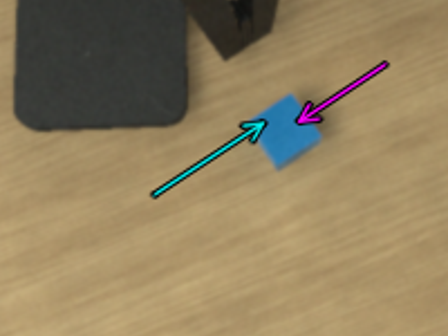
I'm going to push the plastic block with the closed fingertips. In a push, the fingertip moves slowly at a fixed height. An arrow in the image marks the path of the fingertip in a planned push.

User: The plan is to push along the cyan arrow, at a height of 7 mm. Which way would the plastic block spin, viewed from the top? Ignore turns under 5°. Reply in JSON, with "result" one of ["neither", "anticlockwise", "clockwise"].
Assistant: {"result": "clockwise"}
